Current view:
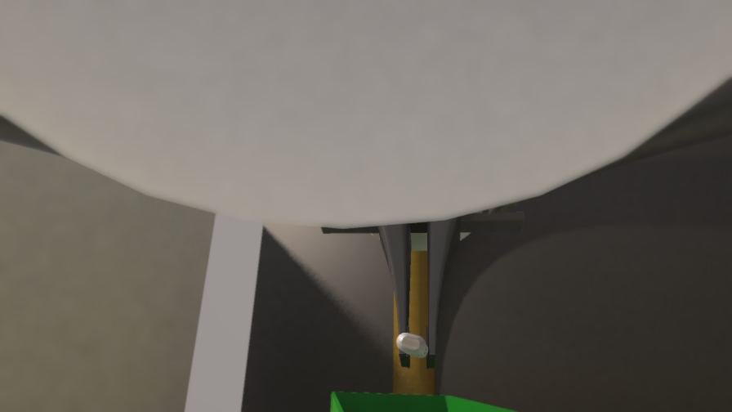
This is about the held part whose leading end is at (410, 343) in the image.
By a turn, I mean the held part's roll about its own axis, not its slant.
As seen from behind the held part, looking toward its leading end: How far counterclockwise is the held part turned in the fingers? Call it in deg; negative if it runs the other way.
+14
